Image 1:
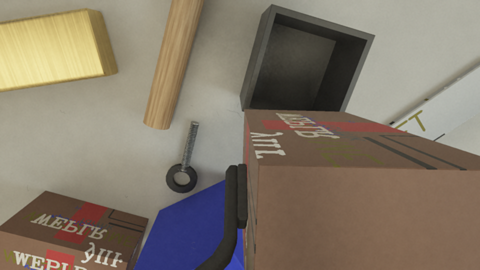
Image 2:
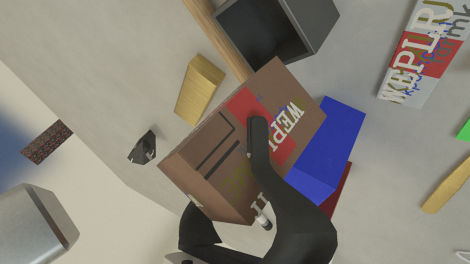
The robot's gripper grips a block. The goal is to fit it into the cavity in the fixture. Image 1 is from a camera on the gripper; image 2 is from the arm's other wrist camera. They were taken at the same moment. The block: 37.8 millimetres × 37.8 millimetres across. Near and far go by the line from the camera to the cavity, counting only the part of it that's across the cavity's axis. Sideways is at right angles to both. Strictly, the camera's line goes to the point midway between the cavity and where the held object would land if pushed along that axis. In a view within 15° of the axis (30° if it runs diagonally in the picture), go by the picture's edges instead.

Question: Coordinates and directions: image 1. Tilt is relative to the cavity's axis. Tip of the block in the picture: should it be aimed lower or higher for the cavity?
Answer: higher
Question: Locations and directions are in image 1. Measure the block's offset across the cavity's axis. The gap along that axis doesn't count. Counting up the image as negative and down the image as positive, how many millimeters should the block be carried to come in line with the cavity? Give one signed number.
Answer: -30.4 mm
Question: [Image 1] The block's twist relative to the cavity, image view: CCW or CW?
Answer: CCW
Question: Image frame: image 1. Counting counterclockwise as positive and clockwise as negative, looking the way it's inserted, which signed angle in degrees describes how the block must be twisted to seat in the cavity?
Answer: -13°
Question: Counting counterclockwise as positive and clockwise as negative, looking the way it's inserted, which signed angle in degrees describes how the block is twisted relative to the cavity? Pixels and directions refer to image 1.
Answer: 13°
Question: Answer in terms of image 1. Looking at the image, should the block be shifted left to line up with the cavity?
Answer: No
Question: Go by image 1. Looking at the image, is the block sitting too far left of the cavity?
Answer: Yes
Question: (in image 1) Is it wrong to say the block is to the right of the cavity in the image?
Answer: Yes
